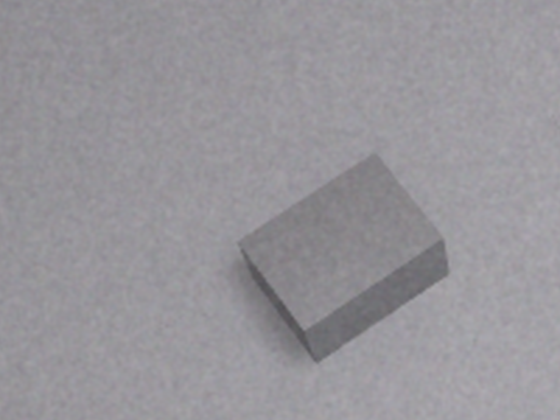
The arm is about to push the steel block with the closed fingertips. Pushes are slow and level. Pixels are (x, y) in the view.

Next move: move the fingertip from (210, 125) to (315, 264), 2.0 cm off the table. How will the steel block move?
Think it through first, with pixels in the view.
In the view, it goes mostly down.
The center of mass is at (345, 258). Projected to the push's height, it's at (343, 251).
The push's line passes left of the center of mass.
Pushing down, left of the center of mass, turns it counterclockwise.
Answer: It slides, and turns counterclockwise by about 30° (seen from above).
